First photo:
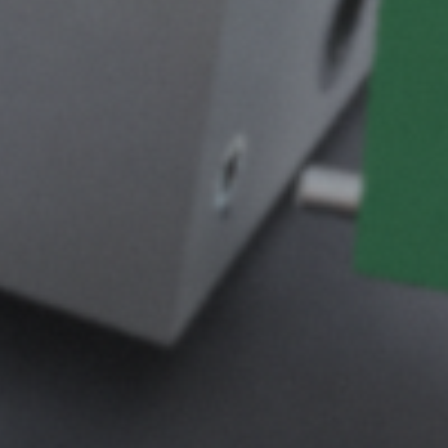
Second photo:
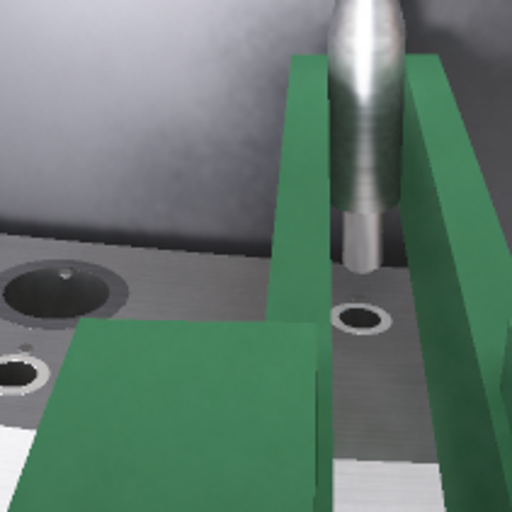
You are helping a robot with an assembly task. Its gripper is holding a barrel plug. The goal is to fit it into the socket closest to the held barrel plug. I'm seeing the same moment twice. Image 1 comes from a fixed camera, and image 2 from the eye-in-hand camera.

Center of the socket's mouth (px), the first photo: [229, 171]
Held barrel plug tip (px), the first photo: [299, 187]
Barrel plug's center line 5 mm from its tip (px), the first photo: [340, 195]
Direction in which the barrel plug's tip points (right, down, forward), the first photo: [-0.94, -0.17, 0.29]
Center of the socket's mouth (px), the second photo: [359, 318]
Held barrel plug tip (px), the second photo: [362, 266]
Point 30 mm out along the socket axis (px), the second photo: [382, 121]
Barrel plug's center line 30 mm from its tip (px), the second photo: [366, 63]
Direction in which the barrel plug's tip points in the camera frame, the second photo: [0.00, 0.92, 0.39]
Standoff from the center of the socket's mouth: 8.7 mm
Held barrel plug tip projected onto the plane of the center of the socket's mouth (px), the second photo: [355, 320]
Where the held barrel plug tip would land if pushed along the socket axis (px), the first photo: [232, 165]
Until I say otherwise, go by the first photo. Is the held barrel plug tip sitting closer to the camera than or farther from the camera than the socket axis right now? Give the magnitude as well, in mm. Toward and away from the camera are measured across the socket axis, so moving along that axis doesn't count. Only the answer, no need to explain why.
Farther, 0.2 mm
